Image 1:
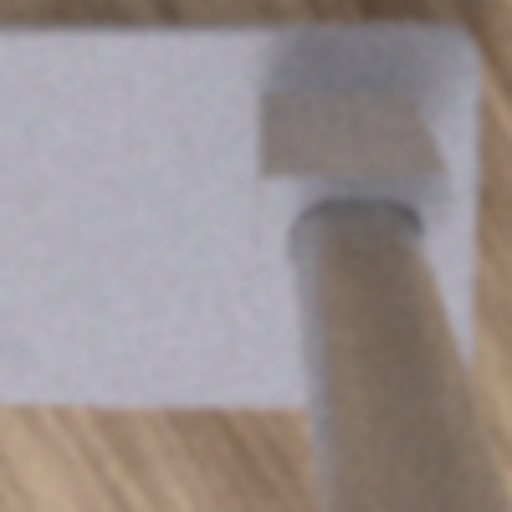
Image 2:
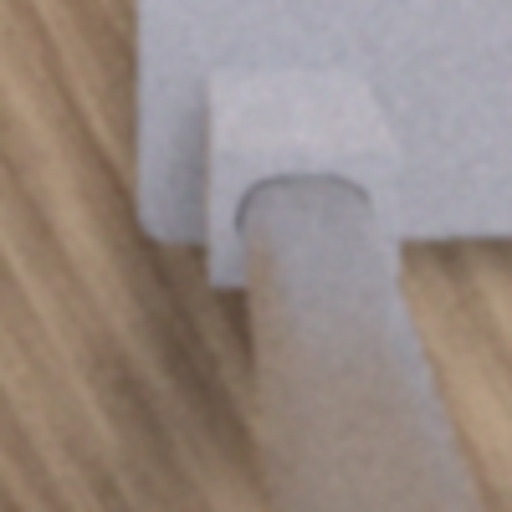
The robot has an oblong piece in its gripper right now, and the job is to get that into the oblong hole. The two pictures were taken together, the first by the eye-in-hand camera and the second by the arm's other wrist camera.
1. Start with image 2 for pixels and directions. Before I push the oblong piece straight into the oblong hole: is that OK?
Yes. It's lined up and straight, so slide it straight in.
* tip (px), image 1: (356, 244)
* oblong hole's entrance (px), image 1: (356, 243)
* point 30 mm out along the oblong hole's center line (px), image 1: (378, 342)
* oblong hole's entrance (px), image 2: (304, 219)
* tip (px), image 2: (305, 219)
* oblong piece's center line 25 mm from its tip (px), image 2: (323, 295)
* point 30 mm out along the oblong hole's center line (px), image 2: (327, 313)
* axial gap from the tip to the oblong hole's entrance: 0 mm
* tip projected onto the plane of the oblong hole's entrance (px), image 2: (305, 219)
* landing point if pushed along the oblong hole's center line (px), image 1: (355, 243)
